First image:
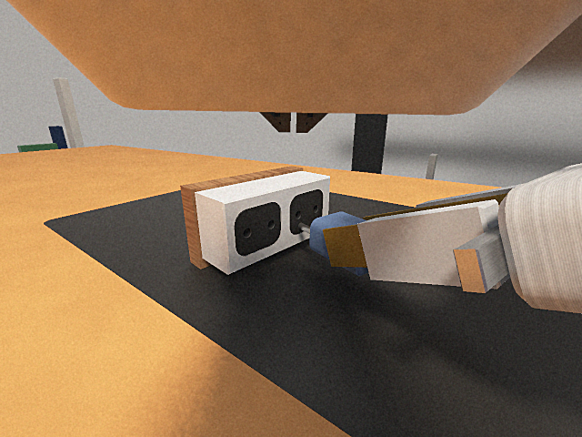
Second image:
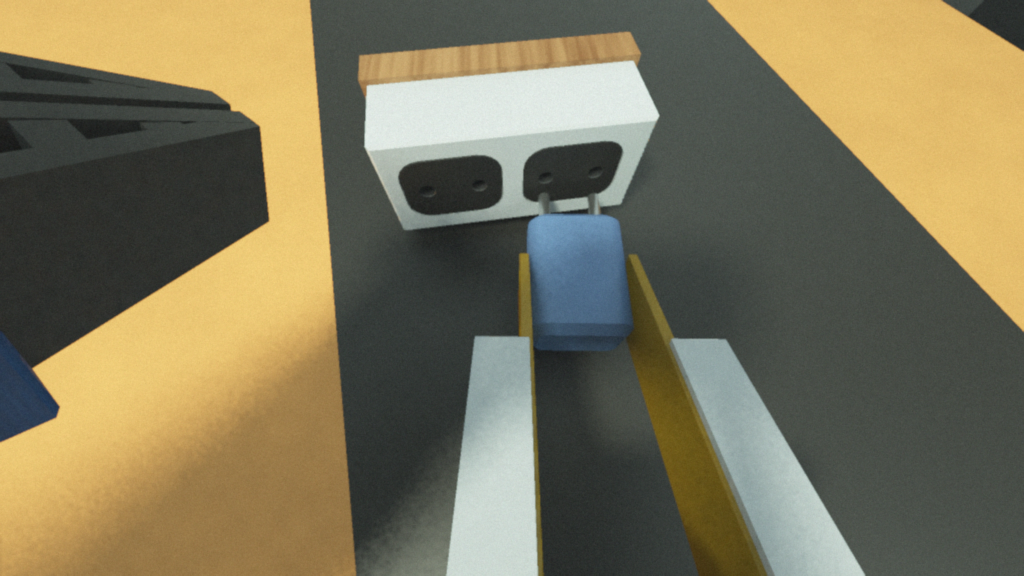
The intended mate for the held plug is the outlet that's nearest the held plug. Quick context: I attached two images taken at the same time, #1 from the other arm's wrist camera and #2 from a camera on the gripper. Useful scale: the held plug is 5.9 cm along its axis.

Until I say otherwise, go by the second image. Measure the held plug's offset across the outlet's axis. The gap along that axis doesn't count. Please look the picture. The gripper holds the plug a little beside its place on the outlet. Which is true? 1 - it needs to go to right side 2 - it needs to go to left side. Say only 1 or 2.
1
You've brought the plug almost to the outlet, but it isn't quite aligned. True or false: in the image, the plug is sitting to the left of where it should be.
True
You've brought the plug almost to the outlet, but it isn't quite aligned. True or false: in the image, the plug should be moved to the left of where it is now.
False
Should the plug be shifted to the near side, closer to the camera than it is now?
Yes
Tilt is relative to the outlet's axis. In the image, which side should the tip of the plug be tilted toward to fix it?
Left
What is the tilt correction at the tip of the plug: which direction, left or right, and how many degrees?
Left, 9°
